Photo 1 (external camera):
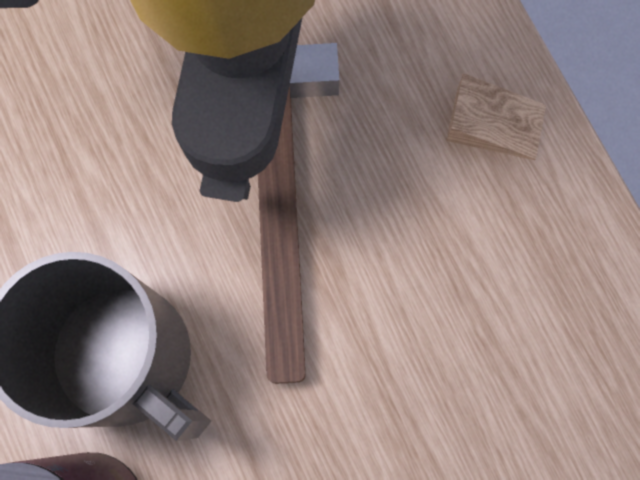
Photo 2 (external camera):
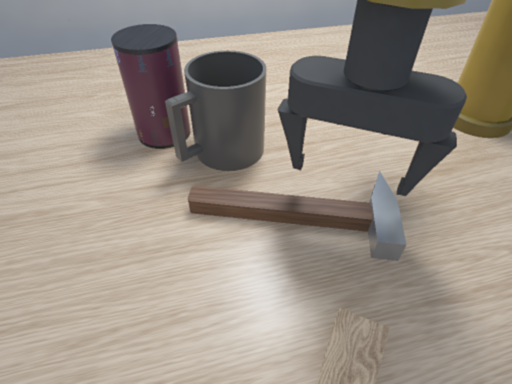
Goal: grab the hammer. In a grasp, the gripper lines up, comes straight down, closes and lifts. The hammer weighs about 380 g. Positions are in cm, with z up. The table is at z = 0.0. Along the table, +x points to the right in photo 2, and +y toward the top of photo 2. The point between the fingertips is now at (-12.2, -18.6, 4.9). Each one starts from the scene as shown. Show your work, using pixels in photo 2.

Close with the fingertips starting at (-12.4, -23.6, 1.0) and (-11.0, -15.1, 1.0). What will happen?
Open fingertips: (347, 250) and (346, 184)
Their height above the table: 1.0 cm
Way in: clear.
The fingers overlap it by 0.8 cm from their tips.
Width at the pads: 2.1 cm
Once gripped, the pads press on it head-on.
Weight: about 380 g
Center of mass: (371, 217), 2.3 cm horizontally from the middle of where it's gripped
The pads can hold that.
Answer: It's held firmly, and lifts cleanly.

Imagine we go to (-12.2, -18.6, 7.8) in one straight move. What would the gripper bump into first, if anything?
Path of the gripper's tip: (347, 179) to (354, 154)
Height above the table: 4.9 cm to 7.8 cm
Nothing is in the way.
Answer: Nothing
